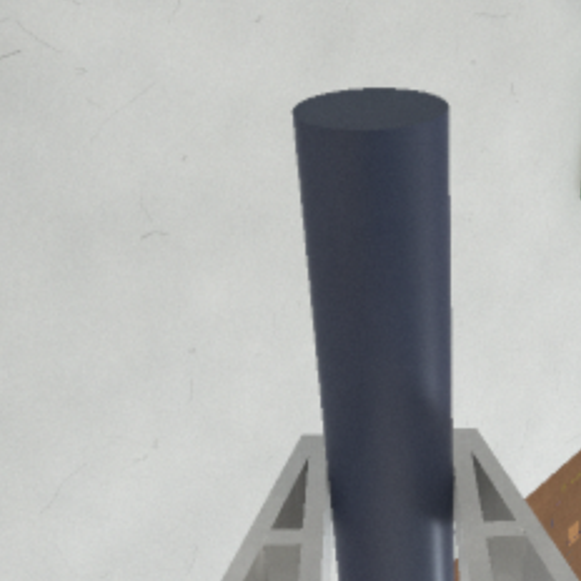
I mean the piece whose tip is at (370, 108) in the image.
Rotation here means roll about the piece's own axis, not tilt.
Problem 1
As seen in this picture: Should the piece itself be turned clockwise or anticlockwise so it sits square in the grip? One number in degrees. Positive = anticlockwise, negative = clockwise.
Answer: 7.8

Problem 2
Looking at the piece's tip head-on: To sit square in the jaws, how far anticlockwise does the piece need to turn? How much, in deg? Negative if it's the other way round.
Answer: 7.8

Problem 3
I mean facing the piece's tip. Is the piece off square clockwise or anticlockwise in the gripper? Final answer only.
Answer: clockwise
